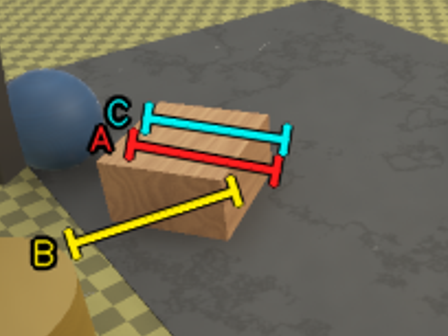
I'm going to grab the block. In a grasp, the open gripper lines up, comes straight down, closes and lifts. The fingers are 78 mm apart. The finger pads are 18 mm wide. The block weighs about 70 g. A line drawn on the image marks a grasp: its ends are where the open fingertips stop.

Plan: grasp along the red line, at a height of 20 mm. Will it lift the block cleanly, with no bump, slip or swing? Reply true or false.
true
